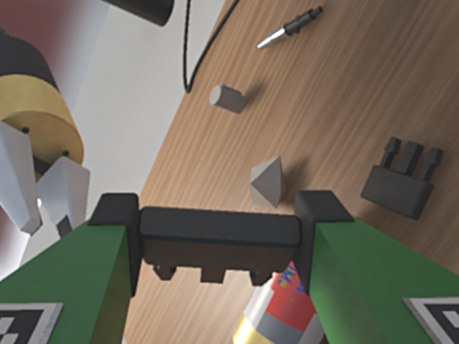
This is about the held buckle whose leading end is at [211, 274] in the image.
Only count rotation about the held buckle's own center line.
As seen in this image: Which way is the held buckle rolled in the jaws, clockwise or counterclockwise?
clockwise
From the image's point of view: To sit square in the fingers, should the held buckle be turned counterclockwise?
yes
